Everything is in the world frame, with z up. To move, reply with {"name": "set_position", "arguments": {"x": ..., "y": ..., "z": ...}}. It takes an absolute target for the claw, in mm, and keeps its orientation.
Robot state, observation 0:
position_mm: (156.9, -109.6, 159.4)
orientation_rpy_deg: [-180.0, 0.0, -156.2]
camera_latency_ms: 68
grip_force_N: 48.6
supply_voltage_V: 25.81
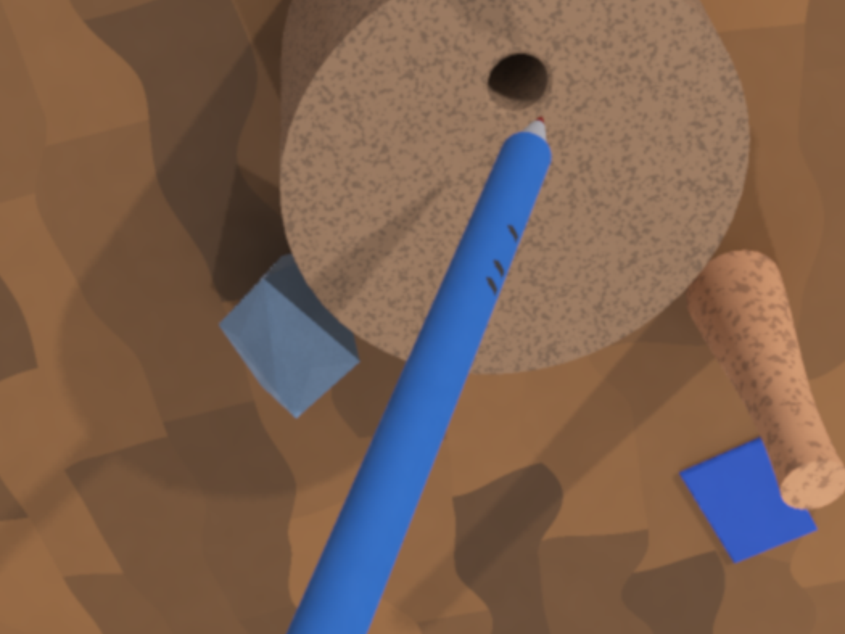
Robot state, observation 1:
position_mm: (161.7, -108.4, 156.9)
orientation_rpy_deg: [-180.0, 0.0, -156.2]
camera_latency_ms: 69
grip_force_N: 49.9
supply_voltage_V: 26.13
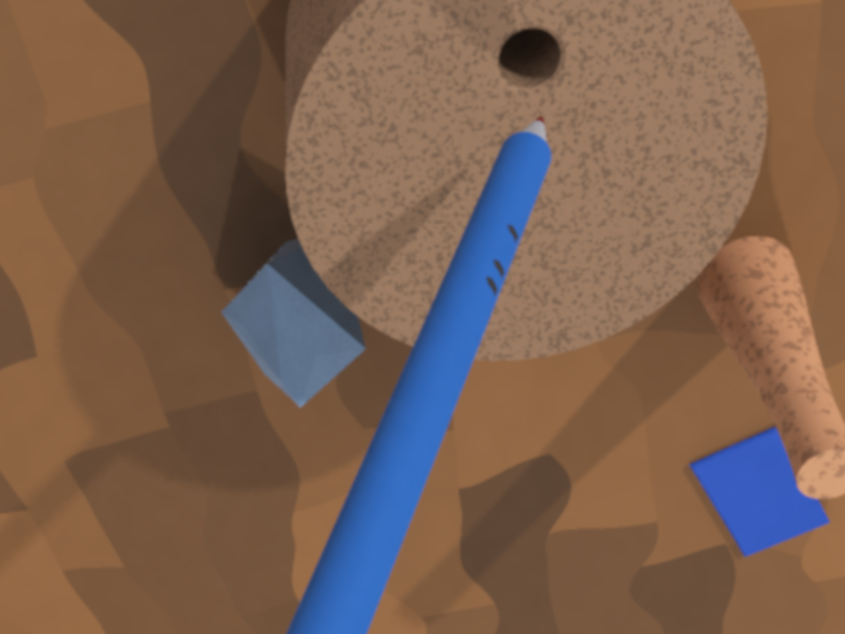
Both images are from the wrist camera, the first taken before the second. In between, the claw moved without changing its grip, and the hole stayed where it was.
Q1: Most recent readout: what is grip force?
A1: 49.9 N
